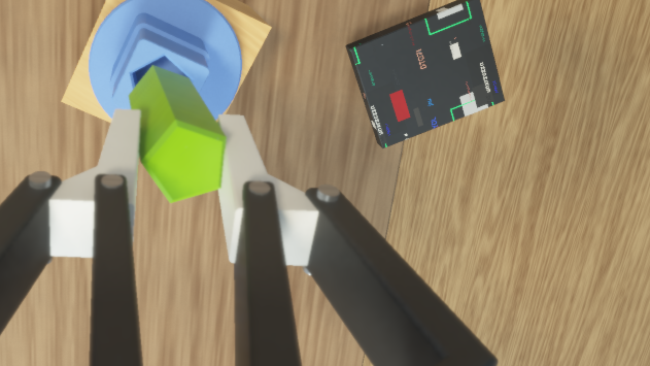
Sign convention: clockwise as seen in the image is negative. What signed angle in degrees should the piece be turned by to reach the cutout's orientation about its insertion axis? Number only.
-22
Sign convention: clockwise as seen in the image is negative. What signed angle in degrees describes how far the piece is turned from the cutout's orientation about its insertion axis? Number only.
22
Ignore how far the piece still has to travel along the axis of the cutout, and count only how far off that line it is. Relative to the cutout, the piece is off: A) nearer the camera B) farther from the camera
A
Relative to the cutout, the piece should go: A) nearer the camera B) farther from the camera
B
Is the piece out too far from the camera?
No
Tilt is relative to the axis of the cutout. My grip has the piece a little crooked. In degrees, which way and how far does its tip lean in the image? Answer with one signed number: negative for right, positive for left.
5°
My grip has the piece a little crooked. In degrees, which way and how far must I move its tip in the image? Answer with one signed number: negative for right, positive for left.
-5°
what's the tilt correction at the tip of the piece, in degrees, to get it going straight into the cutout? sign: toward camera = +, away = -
+2°
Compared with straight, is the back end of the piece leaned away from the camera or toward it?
Toward the camera
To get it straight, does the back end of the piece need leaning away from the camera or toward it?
Away from the camera
